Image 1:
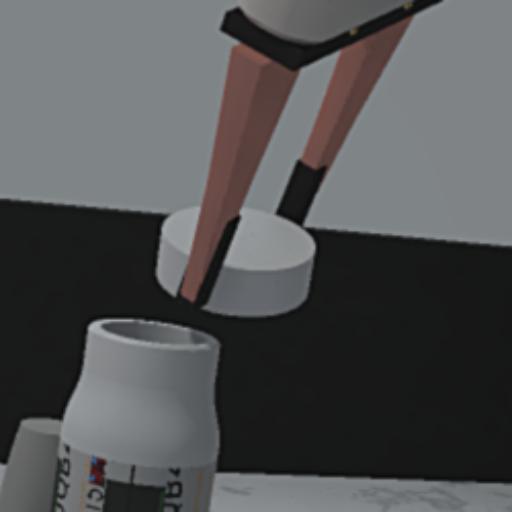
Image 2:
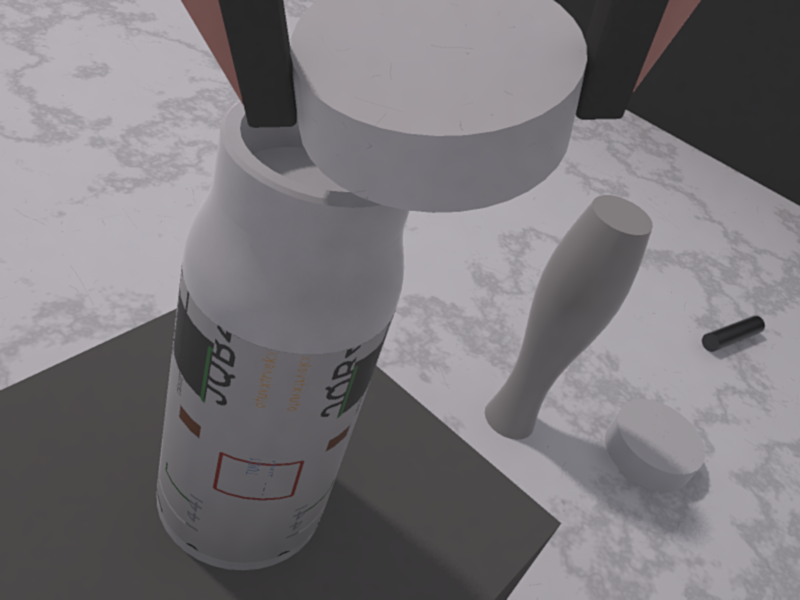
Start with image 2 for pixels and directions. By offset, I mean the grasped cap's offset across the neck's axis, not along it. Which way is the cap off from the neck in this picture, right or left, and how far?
Right, 17.6 mm
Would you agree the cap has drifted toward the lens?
Yes
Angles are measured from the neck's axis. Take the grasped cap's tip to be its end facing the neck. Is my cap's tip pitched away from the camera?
Yes.
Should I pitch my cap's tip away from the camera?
No.
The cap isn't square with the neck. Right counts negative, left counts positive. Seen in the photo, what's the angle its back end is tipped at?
13.5°
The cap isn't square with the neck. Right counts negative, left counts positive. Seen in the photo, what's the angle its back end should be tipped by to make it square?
-13.5°
